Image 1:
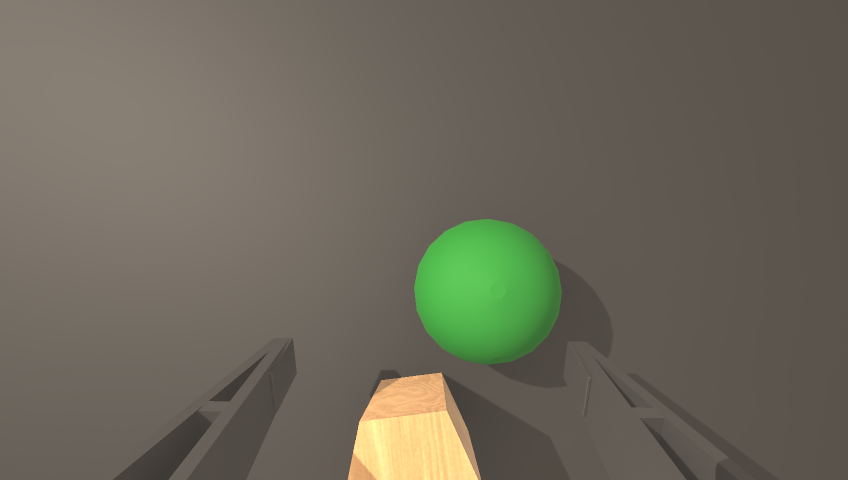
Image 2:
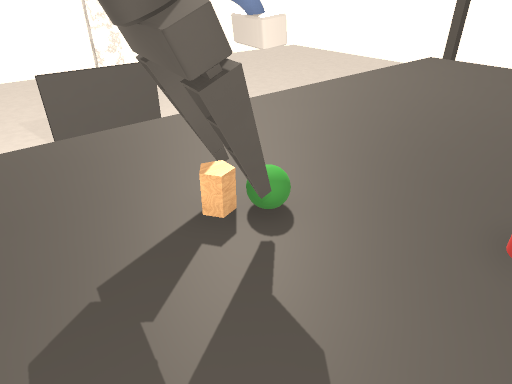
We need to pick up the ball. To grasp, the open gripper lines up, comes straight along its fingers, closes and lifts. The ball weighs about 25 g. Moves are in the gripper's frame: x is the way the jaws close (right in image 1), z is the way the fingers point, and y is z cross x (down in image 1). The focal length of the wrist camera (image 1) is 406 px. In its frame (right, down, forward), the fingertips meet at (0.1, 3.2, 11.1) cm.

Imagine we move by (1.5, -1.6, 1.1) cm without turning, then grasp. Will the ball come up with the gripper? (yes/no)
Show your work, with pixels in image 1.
Open fingertips: (353, 287) and (610, 289)
Their height above the table: 2.7 cm
Way in: clear.
The fingers overlap it by 1.7 cm from their tips.
Width at the pads: 4.0 cm
Once gripped, the pads press on it about 10° from head-on.
Weight: about 25 g
Center of mass: (486, 290)
The pads can hold that.
Answer: yes

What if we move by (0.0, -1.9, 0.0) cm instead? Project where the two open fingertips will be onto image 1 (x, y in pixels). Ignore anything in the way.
(288, 294) and (573, 297)

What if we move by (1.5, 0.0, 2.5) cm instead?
(363, 312) and (587, 315)

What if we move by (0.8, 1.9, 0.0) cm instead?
(329, 411) and (586, 415)

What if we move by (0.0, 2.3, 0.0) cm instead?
(302, 422) and (556, 426)
